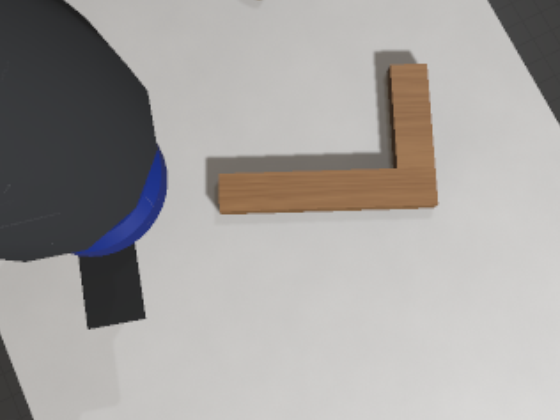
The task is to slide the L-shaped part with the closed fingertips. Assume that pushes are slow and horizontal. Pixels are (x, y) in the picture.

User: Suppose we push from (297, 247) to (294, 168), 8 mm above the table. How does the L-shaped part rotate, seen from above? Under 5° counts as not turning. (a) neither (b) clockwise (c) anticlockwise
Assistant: b
